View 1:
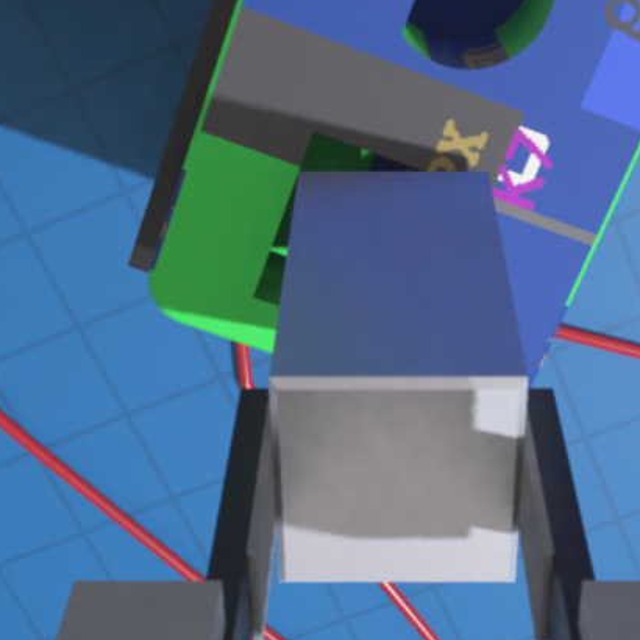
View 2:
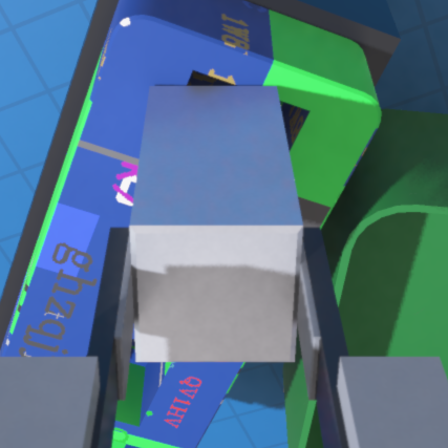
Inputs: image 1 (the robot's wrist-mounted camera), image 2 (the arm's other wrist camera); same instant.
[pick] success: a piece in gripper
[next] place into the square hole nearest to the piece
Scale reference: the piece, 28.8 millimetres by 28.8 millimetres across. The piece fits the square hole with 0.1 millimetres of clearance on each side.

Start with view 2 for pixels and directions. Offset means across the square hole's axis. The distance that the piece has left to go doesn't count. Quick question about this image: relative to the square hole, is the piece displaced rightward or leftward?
It's displaced leftward.
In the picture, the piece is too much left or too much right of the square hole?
Too much left
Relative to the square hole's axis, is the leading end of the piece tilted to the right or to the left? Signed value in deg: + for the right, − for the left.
-1
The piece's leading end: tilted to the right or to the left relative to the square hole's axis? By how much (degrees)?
Left, 1°
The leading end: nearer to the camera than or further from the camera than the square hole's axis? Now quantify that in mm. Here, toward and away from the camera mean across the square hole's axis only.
Nearer, 1 mm
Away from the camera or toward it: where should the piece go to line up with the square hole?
Away from it
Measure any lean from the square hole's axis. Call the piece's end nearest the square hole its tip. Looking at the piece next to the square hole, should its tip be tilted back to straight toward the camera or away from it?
Its tip should be tilted back toward the camera.
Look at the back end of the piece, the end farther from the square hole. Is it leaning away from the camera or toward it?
Toward it
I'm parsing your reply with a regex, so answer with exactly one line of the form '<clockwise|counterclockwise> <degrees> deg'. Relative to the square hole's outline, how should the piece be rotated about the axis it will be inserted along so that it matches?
clockwise 21 deg
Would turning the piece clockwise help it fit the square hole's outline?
Yes.
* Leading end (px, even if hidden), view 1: (393, 255)
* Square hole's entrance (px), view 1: (368, 246)
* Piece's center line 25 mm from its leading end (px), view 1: (394, 329)
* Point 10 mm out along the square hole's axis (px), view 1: (369, 267)
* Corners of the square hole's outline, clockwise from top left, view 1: (313, 130), (488, 194), (420, 354), (252, 297)
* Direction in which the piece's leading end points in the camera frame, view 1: [0.00, -0.49, 0.87]
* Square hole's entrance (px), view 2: (228, 141)
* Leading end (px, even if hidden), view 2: (212, 142)
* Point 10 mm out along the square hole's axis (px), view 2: (229, 164)
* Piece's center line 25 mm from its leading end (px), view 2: (213, 192)
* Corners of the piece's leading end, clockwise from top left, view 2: (154, 88), (272, 88), (267, 192), (157, 192)
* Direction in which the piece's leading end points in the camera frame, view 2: [0.00, -0.49, 0.87]
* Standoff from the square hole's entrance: 2 mm
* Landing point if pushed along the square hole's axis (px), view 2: (212, 138)
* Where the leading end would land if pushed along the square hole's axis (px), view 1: (392, 251)
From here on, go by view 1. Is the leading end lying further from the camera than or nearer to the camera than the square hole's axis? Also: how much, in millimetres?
Further, 1 mm
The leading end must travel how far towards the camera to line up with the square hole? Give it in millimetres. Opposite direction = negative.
1
